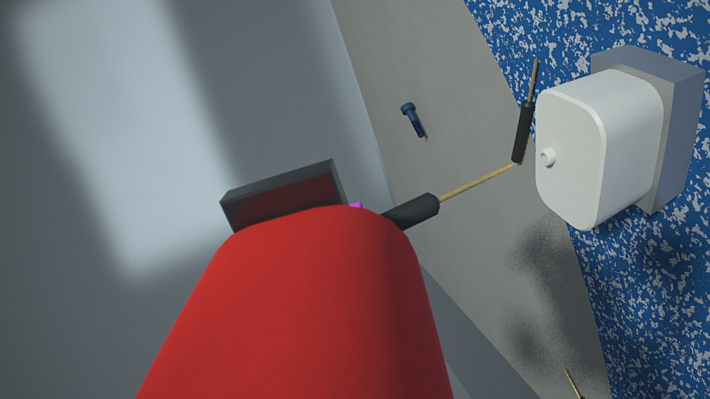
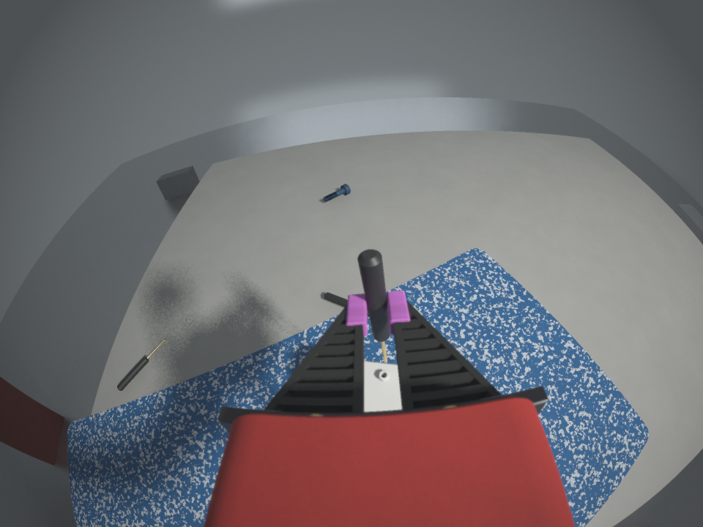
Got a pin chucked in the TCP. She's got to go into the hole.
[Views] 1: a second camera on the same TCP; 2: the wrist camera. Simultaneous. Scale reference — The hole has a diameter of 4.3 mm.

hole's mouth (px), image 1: (543, 158)
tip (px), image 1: (514, 163)
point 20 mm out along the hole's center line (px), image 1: (506, 174)
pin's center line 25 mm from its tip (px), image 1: (465, 187)
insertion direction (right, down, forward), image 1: [0.92, -0.36, 0.13]
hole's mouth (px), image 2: (383, 374)
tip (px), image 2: (385, 363)
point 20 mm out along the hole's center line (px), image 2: (383, 363)
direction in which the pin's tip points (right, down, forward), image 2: [0.16, 0.68, 0.71]
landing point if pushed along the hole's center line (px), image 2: (386, 370)
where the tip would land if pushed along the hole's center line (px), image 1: (538, 153)

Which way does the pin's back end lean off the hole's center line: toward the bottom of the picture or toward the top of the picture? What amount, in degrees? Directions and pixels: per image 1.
3° down

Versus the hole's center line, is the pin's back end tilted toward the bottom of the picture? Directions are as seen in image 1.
yes

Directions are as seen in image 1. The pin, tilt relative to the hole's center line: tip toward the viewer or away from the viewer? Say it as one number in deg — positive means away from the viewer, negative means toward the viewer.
-1

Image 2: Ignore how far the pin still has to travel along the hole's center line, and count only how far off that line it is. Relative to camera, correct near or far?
Near

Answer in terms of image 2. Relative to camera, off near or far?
Far

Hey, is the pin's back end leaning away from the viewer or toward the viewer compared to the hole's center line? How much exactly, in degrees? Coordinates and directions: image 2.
0°

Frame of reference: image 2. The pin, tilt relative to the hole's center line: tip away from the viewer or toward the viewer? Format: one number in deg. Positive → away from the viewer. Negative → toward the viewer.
0
